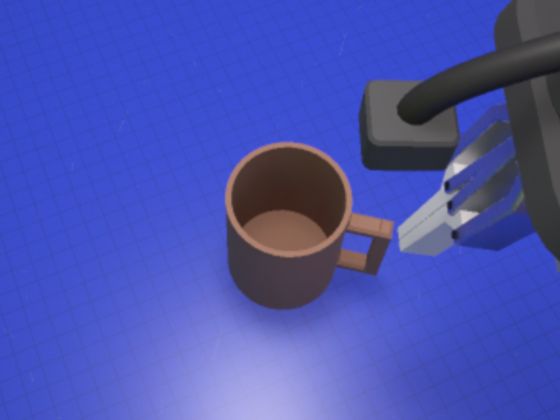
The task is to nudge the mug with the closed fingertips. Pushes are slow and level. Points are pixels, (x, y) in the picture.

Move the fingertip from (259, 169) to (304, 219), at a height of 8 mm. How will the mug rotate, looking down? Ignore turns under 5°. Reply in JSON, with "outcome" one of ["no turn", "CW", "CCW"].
{"outcome": "CW"}
